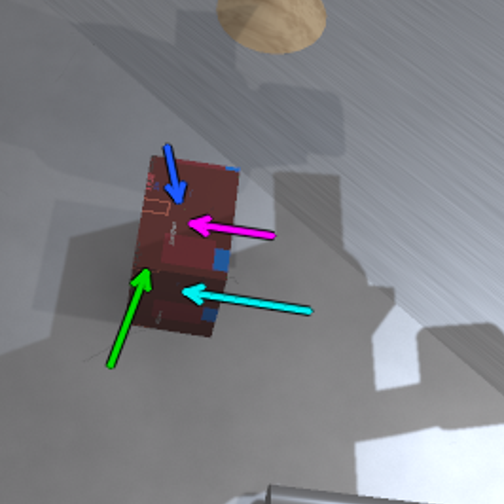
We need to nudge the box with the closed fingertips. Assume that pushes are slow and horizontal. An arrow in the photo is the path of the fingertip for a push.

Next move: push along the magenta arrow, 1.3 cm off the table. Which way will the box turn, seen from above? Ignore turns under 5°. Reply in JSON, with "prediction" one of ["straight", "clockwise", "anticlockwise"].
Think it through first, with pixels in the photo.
The push goes from (272, 235) to (192, 223).
In the photo, it goes mostly left.
The center of mass is at (181, 247). Projected to the push's height, it's at (178, 263).
The push's line passes above the center of mass.
Pushing left, above the center of mass, turns it counterclockwise.
Answer: {"prediction": "anticlockwise"}
